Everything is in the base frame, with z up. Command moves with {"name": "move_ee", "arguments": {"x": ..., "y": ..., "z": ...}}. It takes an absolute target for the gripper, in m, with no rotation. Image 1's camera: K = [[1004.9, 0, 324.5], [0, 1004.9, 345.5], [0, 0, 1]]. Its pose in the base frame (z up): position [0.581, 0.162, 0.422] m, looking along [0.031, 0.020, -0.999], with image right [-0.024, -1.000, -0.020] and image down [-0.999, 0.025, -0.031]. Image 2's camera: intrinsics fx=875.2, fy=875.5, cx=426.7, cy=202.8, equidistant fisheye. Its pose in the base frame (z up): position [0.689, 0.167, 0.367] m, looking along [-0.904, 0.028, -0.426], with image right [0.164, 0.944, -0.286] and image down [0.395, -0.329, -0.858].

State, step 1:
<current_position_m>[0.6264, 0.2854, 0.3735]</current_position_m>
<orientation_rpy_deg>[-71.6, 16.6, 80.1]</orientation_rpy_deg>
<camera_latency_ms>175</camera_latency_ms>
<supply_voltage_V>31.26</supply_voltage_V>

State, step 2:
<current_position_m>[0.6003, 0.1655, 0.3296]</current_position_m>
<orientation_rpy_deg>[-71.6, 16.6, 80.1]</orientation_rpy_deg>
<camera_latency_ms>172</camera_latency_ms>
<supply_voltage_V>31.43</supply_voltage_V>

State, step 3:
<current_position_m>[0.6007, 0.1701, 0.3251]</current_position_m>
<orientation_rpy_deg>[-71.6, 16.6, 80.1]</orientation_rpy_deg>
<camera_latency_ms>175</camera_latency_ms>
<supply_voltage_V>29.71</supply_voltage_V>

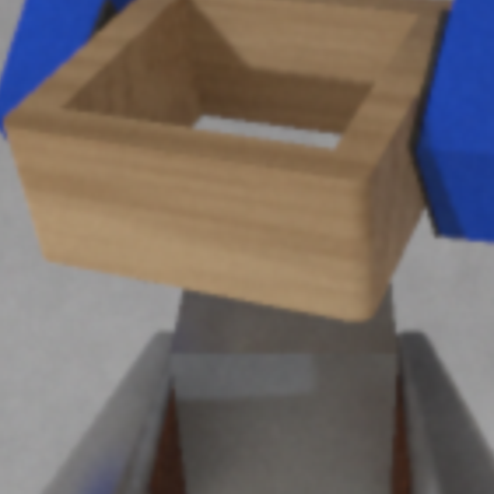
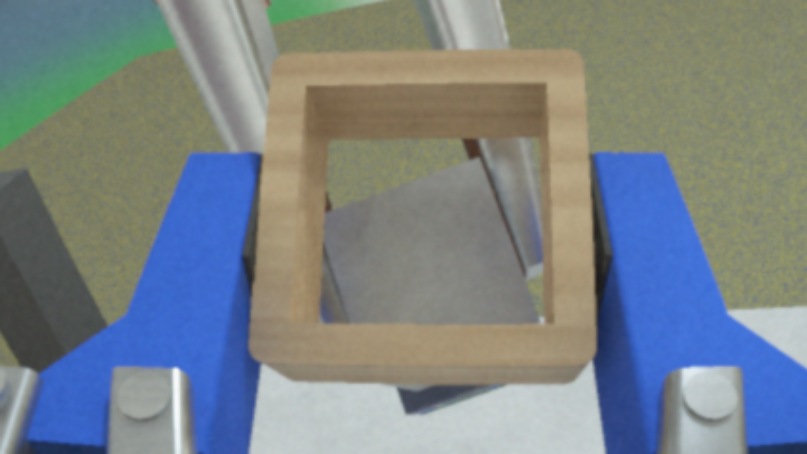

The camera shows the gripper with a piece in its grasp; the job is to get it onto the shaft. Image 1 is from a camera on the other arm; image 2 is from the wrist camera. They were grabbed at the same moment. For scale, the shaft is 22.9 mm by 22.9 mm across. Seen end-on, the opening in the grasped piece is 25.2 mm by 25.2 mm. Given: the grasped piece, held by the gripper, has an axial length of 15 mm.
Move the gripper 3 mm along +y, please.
{"name": "move_ee", "arguments": {"x": 0.6007, "y": 0.1731, "z": 0.3251}}
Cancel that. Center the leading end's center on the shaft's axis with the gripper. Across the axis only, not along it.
{"name": "move_ee", "arguments": {"x": 0.6010, "y": 0.1680, "z": 0.3246}}
